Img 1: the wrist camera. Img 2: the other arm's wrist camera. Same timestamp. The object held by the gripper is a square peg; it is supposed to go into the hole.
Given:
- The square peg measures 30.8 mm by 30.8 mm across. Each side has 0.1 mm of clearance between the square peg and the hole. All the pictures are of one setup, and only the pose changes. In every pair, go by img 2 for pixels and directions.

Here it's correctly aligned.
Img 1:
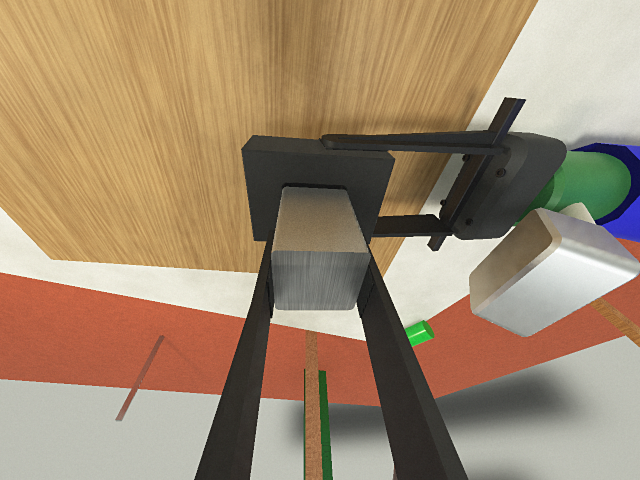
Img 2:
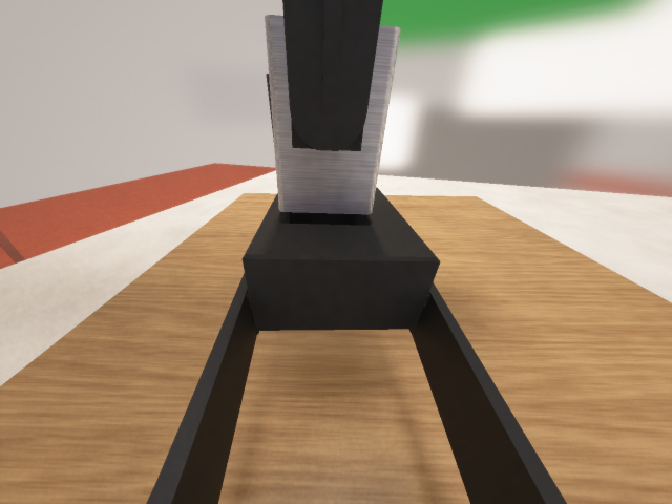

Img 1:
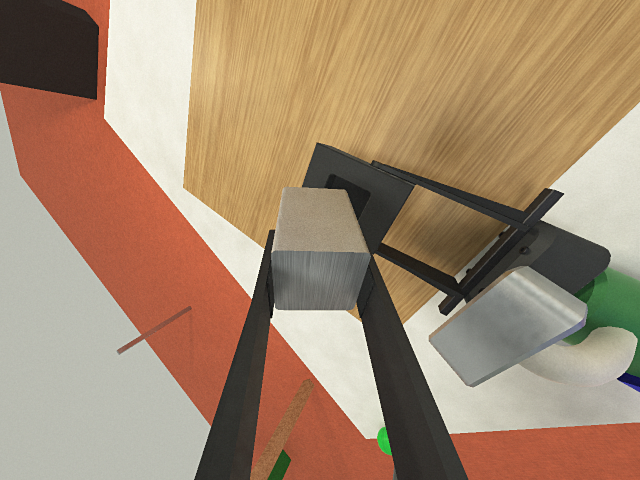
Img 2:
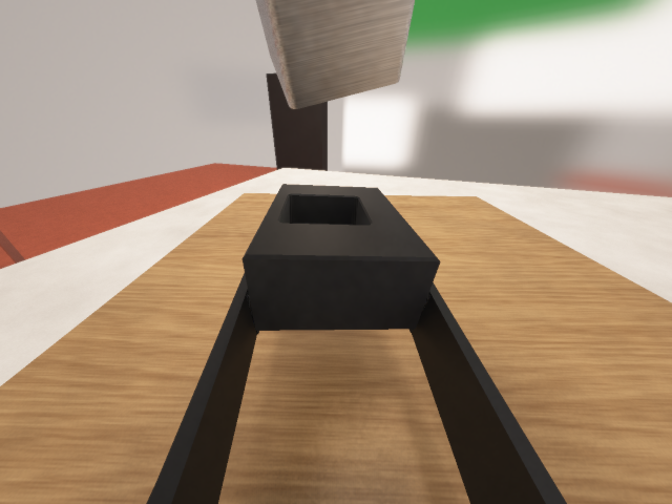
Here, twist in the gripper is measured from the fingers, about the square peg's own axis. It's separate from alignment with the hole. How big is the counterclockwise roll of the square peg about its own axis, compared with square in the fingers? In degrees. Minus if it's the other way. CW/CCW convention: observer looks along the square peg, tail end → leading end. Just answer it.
0

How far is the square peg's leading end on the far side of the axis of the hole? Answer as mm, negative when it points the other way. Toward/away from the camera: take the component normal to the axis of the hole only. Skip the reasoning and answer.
0.1

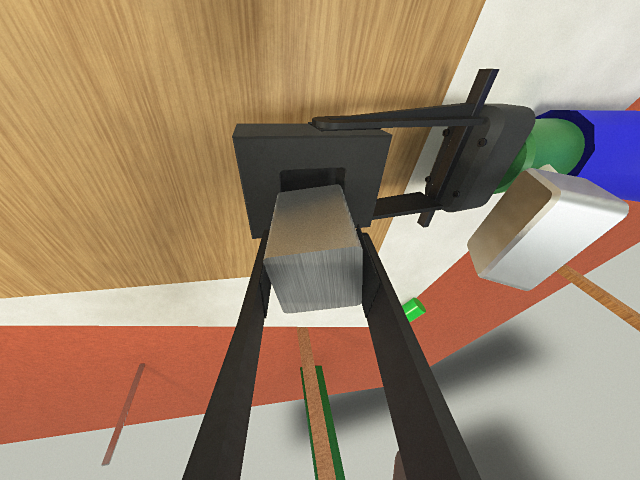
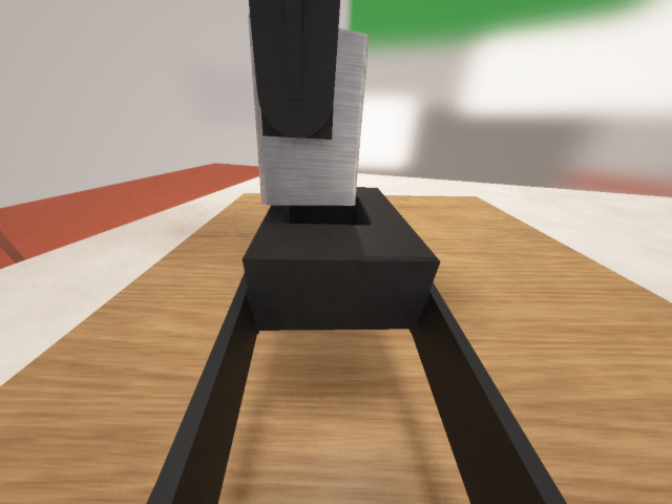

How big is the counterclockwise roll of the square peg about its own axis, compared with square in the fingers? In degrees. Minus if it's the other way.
12

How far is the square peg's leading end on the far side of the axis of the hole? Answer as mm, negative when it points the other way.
0.6

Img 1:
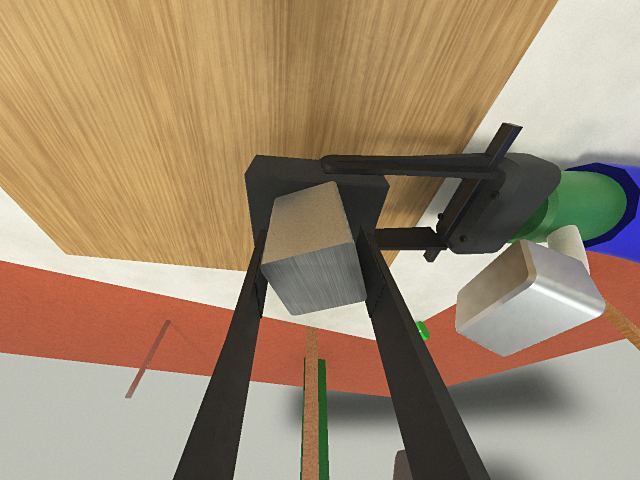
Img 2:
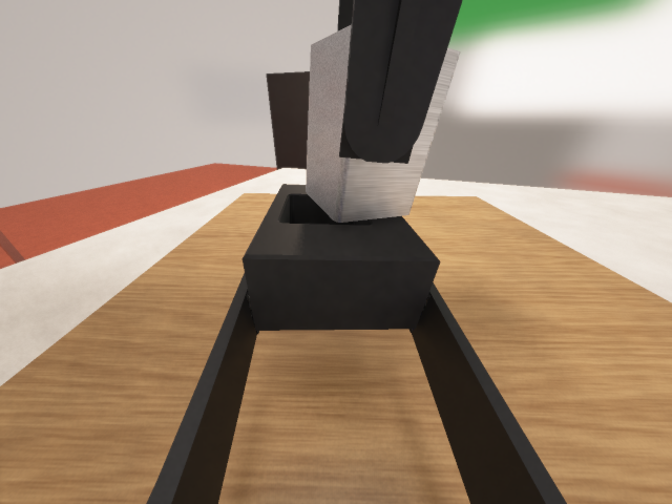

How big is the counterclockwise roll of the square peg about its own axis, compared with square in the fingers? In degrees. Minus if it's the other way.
21

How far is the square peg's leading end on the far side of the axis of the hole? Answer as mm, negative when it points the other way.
1.0
